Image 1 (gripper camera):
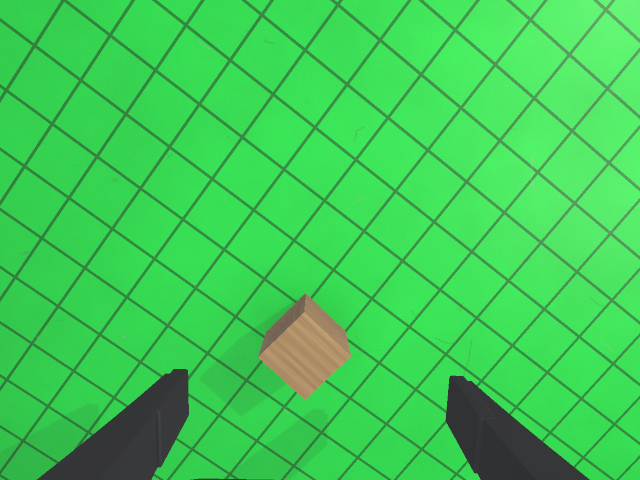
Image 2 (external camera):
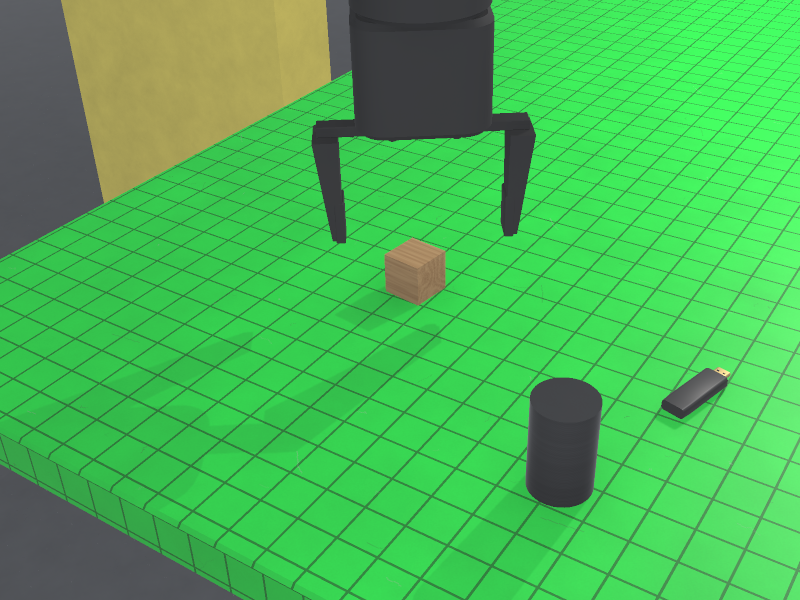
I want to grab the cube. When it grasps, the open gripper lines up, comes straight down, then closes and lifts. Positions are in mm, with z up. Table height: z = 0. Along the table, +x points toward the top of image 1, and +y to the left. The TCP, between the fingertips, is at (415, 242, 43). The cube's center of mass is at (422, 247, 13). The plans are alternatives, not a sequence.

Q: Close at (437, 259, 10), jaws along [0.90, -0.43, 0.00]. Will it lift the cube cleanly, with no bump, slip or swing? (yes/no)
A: no

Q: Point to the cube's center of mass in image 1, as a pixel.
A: (305, 343)

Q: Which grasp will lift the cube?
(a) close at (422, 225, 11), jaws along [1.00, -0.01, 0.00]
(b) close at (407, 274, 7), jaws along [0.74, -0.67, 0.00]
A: (b)

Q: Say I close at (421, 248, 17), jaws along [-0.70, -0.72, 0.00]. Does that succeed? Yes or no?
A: Yes

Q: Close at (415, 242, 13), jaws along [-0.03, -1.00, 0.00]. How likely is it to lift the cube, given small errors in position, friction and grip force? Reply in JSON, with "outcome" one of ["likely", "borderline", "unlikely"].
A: {"outcome": "likely"}

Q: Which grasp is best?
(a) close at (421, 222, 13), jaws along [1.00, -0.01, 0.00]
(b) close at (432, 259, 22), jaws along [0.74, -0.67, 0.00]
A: (b)

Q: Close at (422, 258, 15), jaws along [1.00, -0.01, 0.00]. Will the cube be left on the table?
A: Yes.
